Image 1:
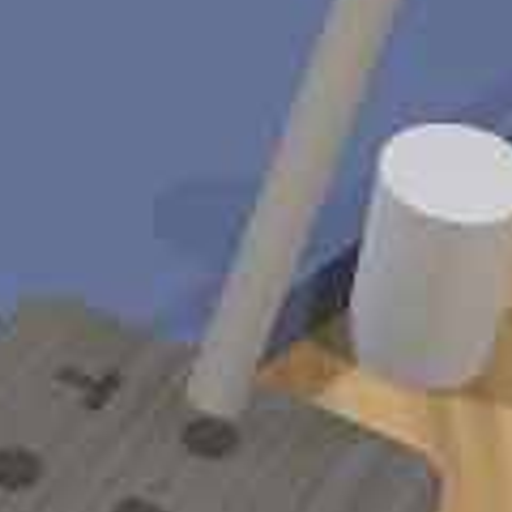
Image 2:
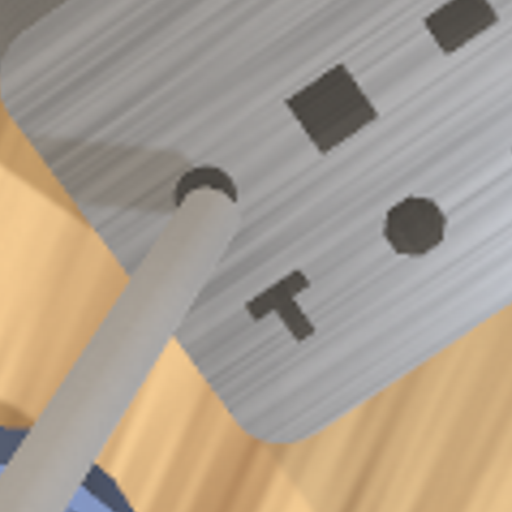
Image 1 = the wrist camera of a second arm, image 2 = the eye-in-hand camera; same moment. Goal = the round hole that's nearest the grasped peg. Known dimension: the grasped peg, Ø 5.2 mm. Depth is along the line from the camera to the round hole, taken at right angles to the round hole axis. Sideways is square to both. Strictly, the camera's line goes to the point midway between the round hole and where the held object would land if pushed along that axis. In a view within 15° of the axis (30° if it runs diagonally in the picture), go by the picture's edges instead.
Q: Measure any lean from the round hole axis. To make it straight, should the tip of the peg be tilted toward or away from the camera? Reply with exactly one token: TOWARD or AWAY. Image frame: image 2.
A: AWAY

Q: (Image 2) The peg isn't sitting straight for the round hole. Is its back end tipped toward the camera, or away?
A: Away

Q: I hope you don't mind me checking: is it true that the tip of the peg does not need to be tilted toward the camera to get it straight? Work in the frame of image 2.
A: Yes

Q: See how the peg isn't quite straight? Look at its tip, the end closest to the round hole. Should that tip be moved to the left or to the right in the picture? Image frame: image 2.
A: Left

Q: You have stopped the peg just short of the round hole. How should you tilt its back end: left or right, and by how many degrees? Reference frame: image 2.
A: Right, 31°
